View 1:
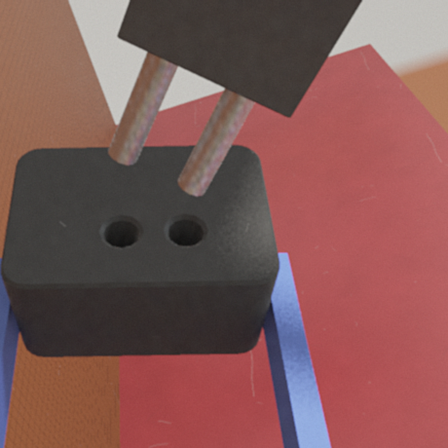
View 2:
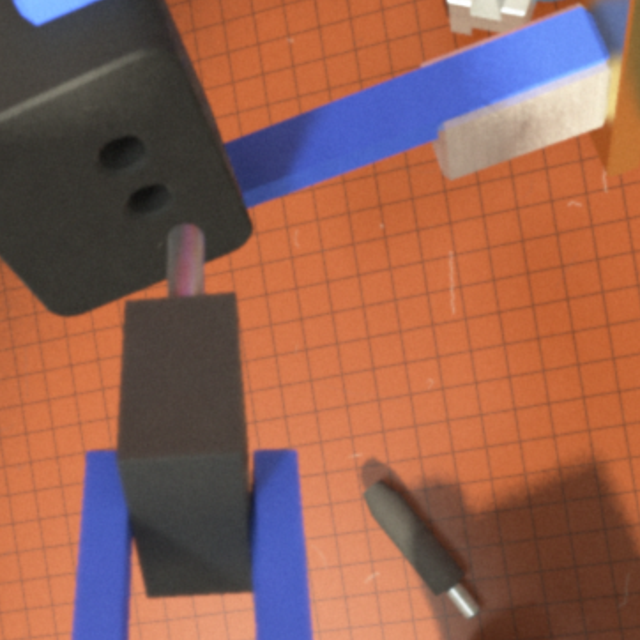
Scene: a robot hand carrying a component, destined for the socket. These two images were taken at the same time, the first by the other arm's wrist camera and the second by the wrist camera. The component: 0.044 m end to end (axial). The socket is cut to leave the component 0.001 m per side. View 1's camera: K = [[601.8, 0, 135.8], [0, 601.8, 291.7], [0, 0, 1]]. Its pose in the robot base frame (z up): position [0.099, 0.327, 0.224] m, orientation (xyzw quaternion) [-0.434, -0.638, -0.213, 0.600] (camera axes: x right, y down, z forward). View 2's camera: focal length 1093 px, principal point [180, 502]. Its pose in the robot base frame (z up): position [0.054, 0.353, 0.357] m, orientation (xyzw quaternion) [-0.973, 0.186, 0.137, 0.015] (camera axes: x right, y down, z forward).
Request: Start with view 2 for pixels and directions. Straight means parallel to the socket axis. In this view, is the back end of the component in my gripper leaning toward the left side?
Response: Yes
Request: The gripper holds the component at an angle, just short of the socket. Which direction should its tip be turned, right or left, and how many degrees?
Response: Left, 12 degrees
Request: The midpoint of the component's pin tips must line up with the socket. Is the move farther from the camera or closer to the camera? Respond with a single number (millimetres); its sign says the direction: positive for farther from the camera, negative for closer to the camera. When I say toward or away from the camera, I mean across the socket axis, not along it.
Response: 0.7
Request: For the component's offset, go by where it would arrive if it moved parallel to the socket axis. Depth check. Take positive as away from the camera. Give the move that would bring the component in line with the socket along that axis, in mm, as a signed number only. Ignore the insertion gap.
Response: +0.7
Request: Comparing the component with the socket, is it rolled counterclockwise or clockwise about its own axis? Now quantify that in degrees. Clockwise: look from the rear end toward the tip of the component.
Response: 14° clockwise
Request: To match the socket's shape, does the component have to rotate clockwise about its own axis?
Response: No
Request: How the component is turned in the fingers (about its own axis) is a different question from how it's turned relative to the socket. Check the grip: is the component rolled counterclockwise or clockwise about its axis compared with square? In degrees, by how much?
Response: 5° counterclockwise
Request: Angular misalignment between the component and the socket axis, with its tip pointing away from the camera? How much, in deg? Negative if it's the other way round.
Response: 21
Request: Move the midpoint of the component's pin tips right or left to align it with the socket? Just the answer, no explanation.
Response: Left
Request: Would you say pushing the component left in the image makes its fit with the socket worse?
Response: No
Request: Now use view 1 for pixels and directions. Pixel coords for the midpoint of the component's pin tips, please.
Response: [157, 171]
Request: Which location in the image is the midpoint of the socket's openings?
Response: [153, 230]
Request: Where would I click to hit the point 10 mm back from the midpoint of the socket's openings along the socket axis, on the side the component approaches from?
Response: [154, 192]
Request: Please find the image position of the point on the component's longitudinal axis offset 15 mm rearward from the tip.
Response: [196, 87]
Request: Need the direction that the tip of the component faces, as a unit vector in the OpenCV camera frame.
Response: [-0.36, 0.66, 0.66]
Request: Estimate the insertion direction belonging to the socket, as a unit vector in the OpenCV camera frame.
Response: [0.02, 0.58, 0.81]
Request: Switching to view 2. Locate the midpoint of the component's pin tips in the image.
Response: [190, 274]
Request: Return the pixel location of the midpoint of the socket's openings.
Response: [137, 180]
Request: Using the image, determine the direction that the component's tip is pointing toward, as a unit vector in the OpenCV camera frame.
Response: [0.00, -0.77, 0.63]
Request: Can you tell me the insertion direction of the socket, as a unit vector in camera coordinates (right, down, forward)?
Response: [-0.27, -0.90, 0.35]
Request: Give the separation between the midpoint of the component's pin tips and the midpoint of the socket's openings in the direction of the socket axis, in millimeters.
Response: 17.8
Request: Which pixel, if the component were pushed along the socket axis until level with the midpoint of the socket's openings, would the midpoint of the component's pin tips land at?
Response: [156, 170]
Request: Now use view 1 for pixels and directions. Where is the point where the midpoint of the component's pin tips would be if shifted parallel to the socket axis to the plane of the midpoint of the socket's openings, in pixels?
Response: [155, 243]
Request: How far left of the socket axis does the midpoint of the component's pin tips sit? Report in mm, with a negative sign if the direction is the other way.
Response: -0.4
